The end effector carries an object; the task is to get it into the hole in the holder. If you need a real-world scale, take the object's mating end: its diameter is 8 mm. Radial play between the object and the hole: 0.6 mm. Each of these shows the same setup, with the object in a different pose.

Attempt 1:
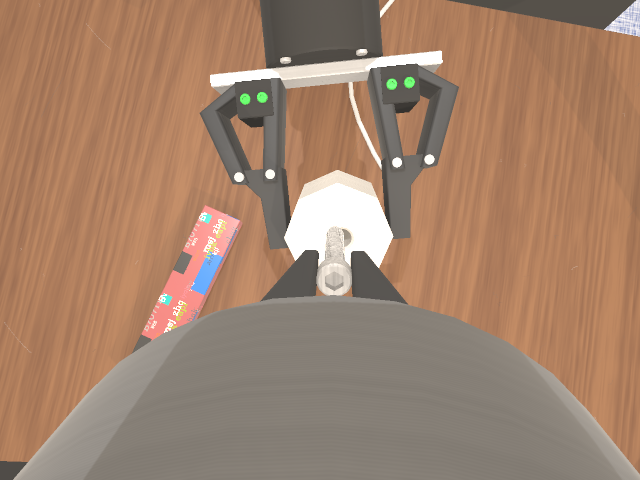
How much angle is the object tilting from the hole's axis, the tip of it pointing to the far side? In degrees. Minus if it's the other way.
0.0

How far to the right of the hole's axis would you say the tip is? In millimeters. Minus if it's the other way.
-3

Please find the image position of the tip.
[335, 234]

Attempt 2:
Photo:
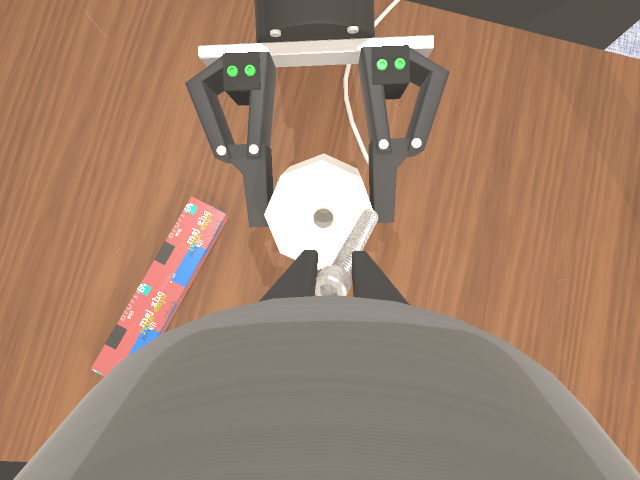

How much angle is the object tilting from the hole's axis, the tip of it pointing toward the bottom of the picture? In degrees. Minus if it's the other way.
-16.1

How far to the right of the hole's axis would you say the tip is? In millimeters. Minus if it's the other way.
21

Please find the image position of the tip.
[370, 216]

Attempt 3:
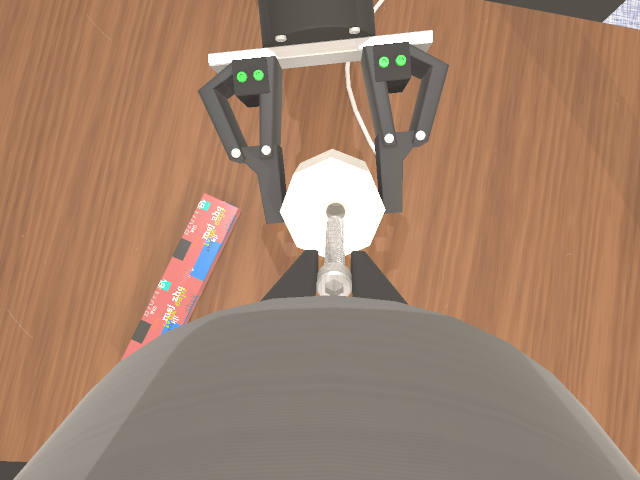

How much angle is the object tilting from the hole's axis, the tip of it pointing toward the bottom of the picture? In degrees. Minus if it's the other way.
-8.3

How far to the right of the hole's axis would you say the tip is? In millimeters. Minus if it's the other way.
0

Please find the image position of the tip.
[335, 223]

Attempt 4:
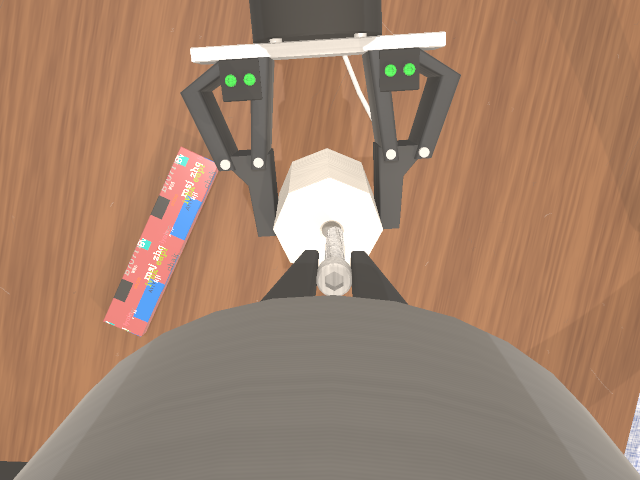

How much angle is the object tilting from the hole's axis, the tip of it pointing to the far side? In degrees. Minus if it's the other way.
12.6

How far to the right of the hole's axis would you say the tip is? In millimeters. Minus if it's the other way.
2

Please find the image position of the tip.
[335, 234]

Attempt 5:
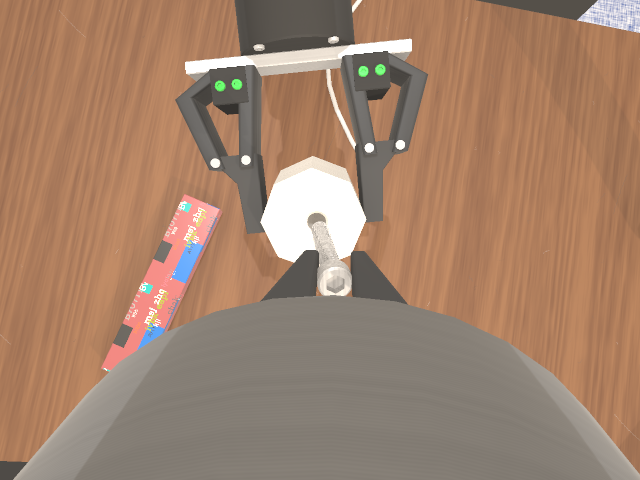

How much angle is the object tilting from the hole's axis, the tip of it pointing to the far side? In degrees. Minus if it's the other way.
-2.7

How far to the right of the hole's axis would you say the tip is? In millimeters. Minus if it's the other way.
2

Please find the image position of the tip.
[319, 228]
